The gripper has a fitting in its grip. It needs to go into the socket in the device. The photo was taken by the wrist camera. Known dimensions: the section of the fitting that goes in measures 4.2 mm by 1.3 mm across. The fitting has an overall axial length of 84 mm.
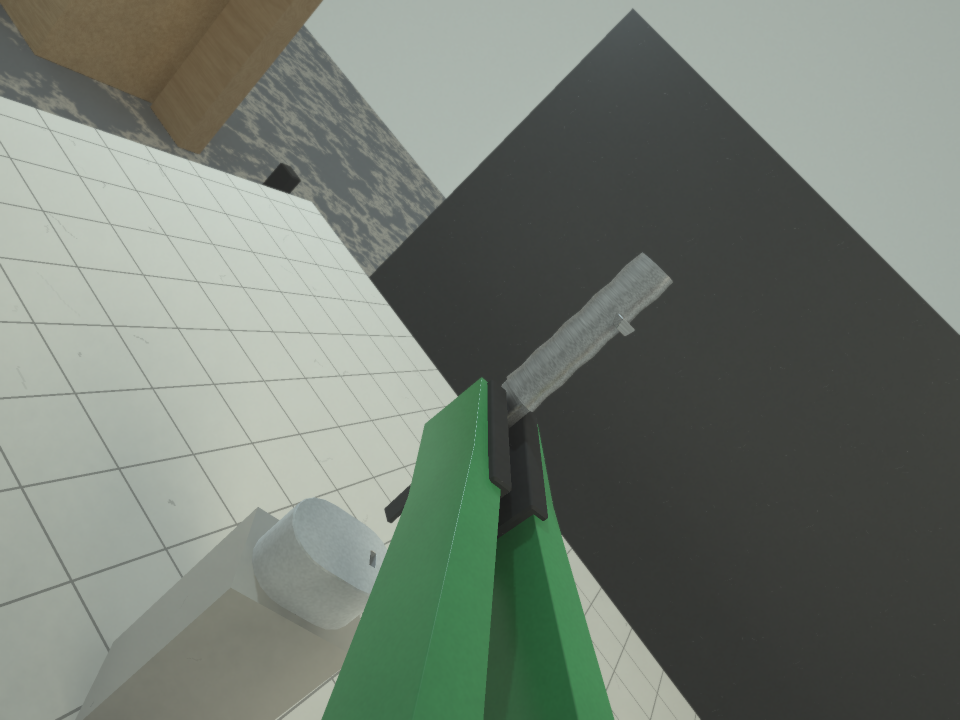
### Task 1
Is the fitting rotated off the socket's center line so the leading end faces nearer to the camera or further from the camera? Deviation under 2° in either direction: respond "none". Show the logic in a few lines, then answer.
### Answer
If it were straight, the fitting would be seen about 58° from end-on
It's seen about 63° from end-on
Its rear end leans 63 - 58 = 5° further from the camera, so its leading end points nearer to the camera
Answer: nearer
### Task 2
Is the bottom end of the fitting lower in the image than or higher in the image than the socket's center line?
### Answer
higher
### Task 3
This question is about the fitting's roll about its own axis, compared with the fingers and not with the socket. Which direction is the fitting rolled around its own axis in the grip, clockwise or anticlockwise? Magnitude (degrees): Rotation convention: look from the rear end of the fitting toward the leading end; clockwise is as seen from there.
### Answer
anticlockwise, 14°
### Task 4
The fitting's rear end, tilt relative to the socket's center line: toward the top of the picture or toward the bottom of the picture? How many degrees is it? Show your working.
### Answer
Leading end at [387, 516]
50 mm back along its center line: [541, 374]
If it were straight, that would be at [544, 383]
The difference has a component of 9.5 px toward the top of the picture
At about 4.62 px/mm, that's 9.5 / 4.62 = 2.1 mm
Its rear end leans asin(2.1 / 50) = 2° that way, so its leading end points toward the bottom of the picture
Answer: up, 2°
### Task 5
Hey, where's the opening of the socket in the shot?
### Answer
[373, 558]
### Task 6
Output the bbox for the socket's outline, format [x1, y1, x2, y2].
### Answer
[369, 549, 376, 568]
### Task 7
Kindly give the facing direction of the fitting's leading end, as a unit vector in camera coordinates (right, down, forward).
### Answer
[-0.71, 0.68, 0.21]
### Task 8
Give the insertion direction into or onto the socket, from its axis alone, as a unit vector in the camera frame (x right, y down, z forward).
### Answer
[-0.71, 0.64, 0.29]
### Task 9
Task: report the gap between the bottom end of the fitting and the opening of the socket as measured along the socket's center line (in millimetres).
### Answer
10.3 mm
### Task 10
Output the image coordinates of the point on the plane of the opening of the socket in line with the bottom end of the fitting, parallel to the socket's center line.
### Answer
[358, 540]
